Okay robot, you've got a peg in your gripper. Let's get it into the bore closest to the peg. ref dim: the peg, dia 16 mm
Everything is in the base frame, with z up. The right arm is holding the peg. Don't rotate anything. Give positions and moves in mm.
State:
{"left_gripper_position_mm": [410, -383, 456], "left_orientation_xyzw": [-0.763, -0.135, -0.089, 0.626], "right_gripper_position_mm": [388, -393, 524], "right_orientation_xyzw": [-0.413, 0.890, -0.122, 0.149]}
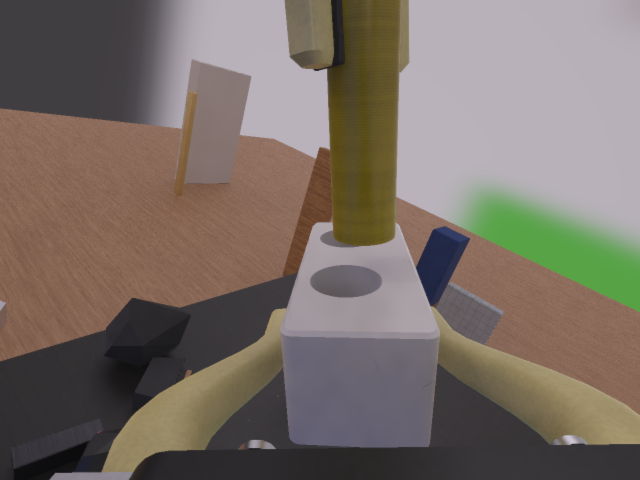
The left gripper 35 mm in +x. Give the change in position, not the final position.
[35, 0, 0]
